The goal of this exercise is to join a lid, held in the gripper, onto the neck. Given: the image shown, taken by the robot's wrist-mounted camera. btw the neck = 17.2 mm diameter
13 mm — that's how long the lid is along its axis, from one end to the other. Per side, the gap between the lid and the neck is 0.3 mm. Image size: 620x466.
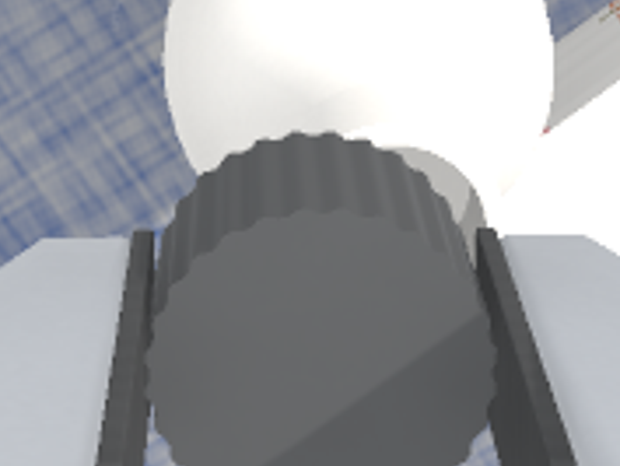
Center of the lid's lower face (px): (312, 279)
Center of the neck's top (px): (393, 233)
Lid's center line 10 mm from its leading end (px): (319, 351)
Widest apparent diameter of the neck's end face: 228 px
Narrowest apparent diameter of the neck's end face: 210 px
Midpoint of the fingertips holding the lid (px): (314, 294)
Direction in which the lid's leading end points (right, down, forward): [-0.02, -0.20, 0.98]
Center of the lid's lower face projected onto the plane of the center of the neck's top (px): (307, 229)
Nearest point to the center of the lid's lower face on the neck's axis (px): (403, 283)
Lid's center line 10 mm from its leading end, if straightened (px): (318, 351)

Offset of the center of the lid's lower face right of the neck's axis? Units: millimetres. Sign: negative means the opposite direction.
-6

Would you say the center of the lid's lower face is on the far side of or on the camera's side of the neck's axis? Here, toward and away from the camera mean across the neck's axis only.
Camera's side

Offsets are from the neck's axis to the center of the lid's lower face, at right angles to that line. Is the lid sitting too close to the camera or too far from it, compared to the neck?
Too close
